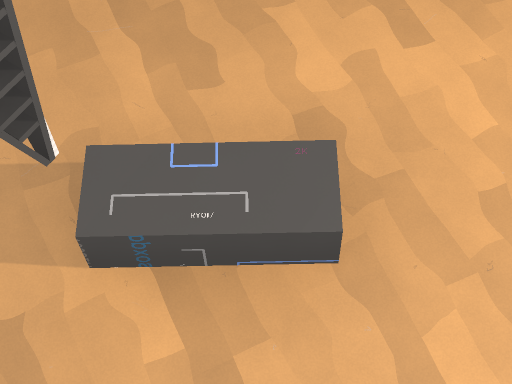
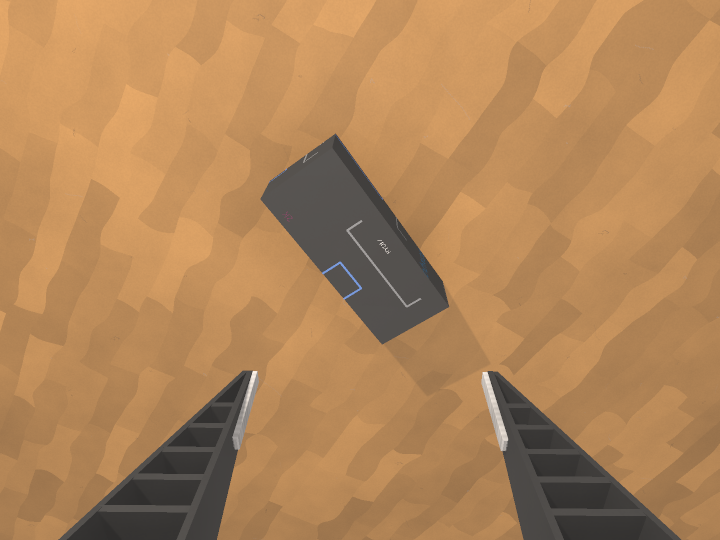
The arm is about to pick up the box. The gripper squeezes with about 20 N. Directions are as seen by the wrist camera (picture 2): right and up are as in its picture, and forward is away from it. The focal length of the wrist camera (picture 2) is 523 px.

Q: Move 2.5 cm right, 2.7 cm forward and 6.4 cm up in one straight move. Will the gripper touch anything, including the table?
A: No

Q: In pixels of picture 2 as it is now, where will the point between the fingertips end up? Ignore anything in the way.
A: (429, 209)

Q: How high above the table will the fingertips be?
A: 4.0 cm

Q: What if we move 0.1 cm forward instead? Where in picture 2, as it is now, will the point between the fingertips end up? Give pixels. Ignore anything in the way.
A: (369, 375)
